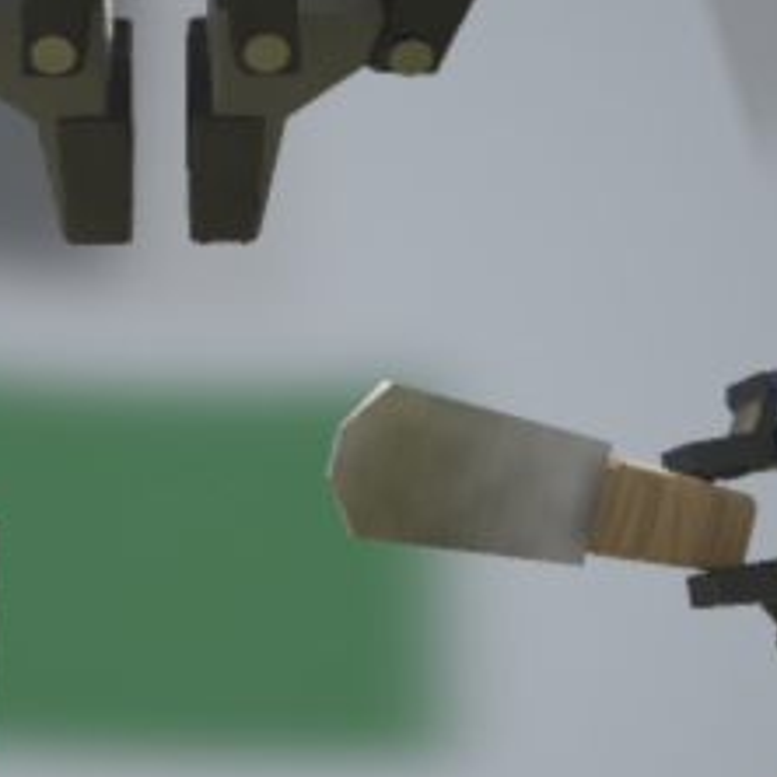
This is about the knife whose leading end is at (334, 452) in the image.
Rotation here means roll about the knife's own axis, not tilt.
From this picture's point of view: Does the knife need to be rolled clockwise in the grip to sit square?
no
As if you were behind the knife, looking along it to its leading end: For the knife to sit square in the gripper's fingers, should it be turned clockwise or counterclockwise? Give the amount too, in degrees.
clockwise, 27°
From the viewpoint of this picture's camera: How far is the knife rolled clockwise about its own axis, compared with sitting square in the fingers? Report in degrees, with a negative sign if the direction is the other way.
27
